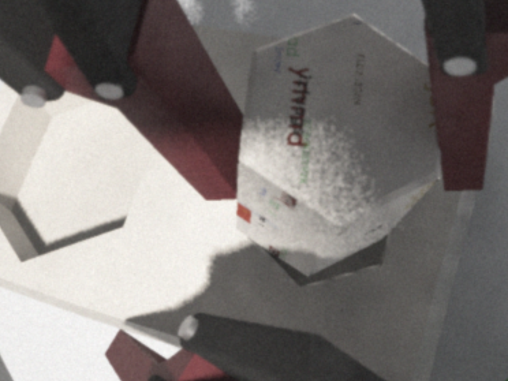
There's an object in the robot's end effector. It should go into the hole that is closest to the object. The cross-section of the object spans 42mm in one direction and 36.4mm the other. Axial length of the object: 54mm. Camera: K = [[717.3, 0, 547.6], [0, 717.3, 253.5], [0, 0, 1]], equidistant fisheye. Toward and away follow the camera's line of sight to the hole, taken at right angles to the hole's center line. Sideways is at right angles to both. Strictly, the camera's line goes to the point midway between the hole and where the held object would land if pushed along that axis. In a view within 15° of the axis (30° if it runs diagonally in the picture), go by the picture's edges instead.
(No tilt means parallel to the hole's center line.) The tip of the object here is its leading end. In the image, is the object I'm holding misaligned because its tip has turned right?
No
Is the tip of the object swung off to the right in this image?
No.
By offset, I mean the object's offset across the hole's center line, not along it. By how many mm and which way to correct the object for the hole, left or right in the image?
1 mm right
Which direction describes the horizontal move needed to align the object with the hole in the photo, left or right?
Right
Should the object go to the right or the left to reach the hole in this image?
The right
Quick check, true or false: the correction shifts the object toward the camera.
True
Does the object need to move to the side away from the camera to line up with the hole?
No
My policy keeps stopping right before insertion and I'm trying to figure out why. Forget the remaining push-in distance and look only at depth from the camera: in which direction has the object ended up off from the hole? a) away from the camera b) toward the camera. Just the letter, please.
a
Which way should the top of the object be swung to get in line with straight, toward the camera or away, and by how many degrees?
Away from the camera, 16°
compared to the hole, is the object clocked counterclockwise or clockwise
counterclockwise
